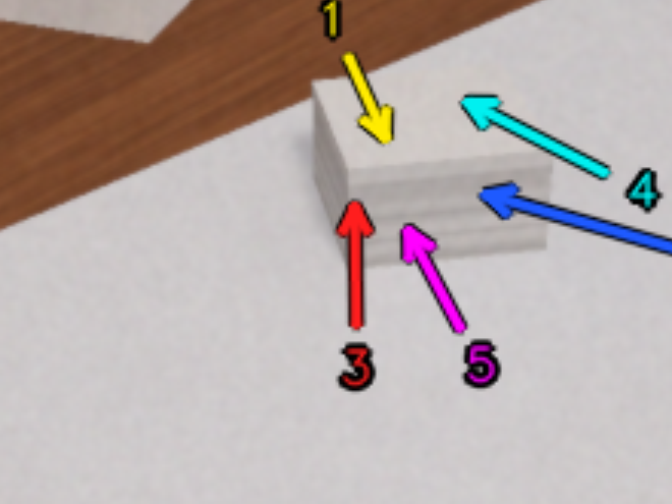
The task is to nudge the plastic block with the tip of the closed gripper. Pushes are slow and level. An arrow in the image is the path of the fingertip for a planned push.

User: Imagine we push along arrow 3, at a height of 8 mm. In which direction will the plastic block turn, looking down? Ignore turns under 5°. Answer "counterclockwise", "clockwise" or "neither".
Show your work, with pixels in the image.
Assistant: The push goes from [356, 324] to [354, 207].
In the image, it goes mostly up.
The center of mass is at [426, 163]. Projected to the push's height, it's at [426, 181].
The push's line passes left of the center of mass.
Pushing up, left of the center of mass, turns it clockwise.
Answer: clockwise
